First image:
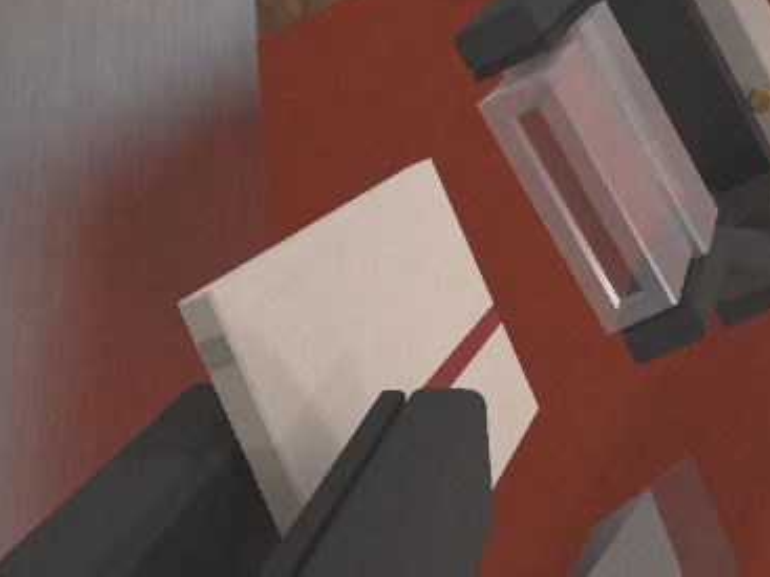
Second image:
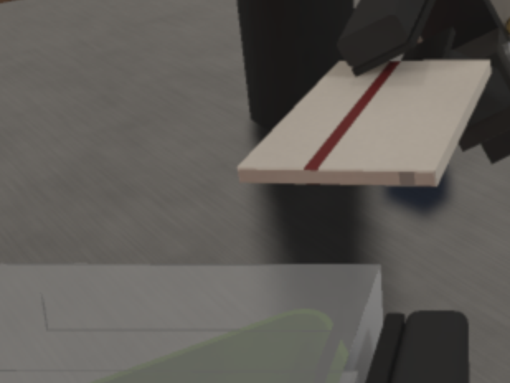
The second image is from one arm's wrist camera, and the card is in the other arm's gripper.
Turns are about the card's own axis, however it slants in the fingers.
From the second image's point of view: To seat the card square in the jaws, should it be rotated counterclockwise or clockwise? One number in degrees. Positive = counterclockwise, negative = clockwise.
23
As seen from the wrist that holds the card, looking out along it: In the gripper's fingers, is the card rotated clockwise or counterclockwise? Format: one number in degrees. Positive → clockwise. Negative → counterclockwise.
-23
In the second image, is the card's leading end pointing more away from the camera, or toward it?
Toward
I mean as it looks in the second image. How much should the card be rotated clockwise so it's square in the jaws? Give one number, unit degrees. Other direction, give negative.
-23
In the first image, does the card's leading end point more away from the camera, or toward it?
Away
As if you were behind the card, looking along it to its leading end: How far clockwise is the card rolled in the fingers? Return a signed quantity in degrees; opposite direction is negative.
-23
